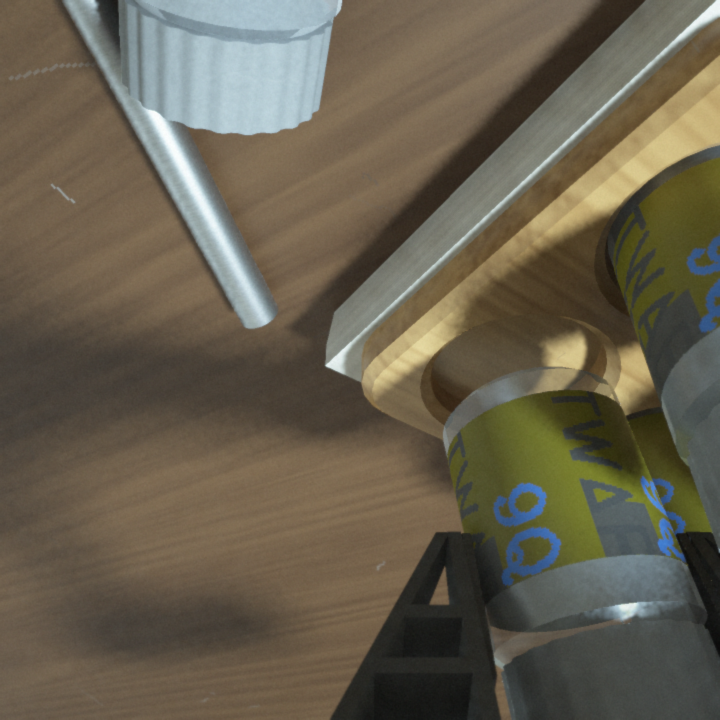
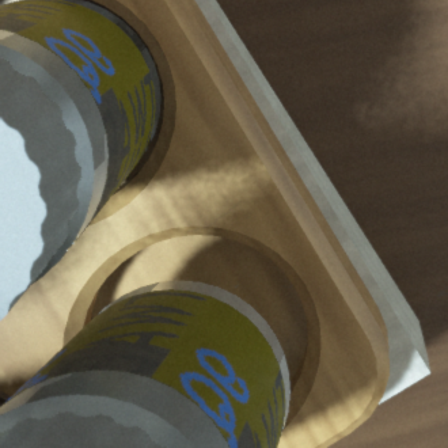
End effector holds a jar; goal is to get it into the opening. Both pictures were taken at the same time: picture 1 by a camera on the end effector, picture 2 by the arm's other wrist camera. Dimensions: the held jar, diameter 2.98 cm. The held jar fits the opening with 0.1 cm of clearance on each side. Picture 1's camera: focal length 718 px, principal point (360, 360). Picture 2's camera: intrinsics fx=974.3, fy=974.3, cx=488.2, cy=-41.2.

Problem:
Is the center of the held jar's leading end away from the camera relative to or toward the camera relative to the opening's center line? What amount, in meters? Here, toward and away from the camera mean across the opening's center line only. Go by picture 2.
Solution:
0.0017 m away

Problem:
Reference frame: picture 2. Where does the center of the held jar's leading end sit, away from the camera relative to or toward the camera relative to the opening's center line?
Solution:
Away

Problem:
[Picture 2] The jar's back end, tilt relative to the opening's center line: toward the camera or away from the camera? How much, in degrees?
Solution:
4° toward

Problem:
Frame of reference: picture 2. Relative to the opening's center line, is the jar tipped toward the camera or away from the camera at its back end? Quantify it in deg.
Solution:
4° toward

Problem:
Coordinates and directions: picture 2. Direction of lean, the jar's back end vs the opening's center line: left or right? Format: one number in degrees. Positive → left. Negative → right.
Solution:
7

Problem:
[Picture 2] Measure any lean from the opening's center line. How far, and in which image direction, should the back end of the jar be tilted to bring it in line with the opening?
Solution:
7° to the right
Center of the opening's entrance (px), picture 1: (519, 383)
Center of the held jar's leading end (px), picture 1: (526, 412)
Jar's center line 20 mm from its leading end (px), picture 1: (559, 518)
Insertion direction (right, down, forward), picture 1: [0.00, -0.75, 0.66]
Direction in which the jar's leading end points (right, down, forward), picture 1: [-0.12, -0.78, 0.61]
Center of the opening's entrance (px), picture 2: (193, 348)
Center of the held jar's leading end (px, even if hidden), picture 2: (181, 387)
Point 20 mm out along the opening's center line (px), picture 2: (167, 425)
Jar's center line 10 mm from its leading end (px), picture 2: (159, 420)
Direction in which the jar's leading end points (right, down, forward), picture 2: [-0.05, 0.03, 1.00]
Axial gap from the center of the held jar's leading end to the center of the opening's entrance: 0.0077 m
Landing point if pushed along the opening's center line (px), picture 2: (190, 359)
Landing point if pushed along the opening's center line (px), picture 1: (519, 377)

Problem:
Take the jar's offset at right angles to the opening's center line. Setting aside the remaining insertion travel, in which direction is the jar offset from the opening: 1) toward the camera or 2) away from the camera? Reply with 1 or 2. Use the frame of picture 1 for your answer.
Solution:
1

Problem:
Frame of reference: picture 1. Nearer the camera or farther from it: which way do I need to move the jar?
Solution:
Farther from it.

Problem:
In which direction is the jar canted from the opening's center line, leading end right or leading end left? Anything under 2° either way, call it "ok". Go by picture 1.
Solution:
Left

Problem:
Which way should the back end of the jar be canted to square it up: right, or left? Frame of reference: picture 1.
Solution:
It should be canted left.
